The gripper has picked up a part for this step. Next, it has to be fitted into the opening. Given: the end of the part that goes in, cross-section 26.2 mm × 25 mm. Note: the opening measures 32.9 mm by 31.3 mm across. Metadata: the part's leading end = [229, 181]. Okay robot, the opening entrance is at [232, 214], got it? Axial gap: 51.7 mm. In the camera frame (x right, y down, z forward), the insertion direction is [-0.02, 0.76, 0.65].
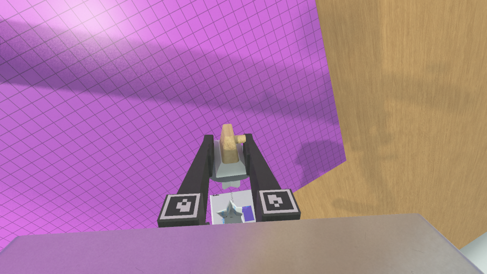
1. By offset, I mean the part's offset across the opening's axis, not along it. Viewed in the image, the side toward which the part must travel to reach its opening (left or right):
Right

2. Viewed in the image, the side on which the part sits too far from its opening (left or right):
Left

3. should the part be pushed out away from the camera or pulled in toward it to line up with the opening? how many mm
pulled in toward the camera, 5.6 mm

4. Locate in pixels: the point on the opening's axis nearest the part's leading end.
[232, 186]

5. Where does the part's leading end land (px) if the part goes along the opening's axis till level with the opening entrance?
[230, 210]
